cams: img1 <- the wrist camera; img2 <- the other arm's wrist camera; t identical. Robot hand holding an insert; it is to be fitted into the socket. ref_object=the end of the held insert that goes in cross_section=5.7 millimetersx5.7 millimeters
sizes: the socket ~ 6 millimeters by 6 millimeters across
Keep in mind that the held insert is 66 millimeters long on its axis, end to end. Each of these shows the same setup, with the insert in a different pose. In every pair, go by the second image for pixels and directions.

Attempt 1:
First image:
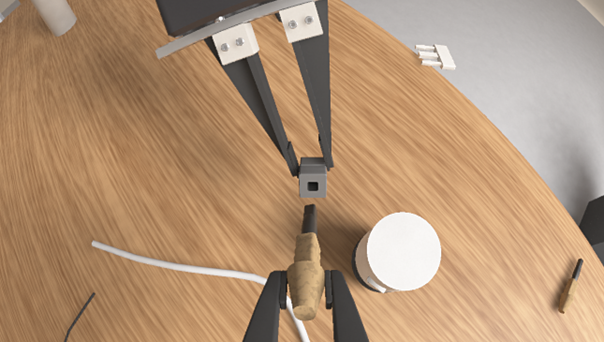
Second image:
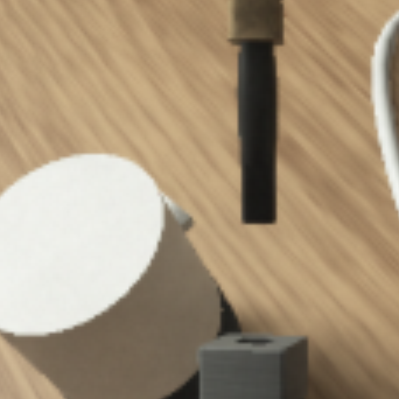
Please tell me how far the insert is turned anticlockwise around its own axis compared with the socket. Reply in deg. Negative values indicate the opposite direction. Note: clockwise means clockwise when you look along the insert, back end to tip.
13
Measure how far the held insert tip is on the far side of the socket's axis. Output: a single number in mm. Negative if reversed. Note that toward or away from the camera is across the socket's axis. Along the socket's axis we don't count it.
0.8
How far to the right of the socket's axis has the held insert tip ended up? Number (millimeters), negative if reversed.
1.1
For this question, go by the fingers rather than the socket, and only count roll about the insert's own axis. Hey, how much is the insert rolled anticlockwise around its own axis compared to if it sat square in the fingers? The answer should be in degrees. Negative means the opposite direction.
13
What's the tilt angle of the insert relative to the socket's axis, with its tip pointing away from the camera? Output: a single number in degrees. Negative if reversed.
4
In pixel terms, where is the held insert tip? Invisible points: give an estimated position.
x=259, y=222
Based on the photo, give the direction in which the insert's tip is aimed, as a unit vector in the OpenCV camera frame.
[0.01, 0.97, 0.25]

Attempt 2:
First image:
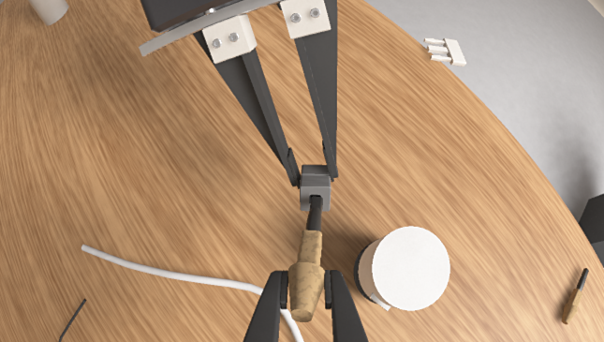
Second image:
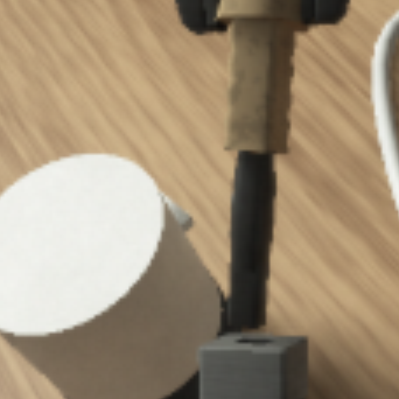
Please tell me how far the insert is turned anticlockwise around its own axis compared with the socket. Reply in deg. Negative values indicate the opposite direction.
1
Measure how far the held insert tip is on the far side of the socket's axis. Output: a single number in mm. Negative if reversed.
-0.8
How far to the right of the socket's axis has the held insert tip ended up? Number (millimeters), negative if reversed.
-1.4
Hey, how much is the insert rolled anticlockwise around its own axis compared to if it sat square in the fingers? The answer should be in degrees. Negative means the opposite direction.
0
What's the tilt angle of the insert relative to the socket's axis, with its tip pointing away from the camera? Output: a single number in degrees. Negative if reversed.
2
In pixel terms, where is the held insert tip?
x=246, y=325
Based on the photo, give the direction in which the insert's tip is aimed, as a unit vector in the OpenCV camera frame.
[-0.07, 0.97, 0.21]
